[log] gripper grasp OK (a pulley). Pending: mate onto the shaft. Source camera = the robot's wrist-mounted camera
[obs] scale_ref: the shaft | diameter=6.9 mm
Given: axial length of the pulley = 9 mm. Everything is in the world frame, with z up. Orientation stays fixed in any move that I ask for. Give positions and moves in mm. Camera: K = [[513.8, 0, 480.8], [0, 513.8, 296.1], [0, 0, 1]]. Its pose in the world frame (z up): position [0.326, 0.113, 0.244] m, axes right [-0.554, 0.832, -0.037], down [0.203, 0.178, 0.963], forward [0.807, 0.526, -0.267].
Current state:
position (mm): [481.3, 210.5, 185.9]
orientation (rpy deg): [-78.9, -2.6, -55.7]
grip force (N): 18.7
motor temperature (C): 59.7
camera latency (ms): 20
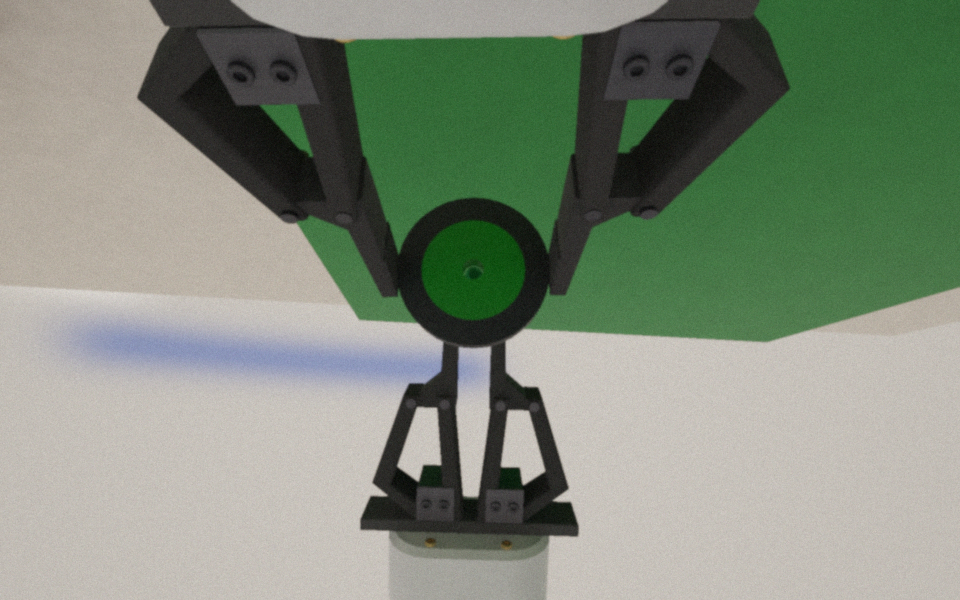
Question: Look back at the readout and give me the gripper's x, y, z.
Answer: [481.3, 210.5, 185.9]

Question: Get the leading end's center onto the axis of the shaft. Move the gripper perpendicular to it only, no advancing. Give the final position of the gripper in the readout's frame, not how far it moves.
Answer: [481.3, 210.4, 184.6]

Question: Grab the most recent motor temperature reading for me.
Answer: 59.7 C
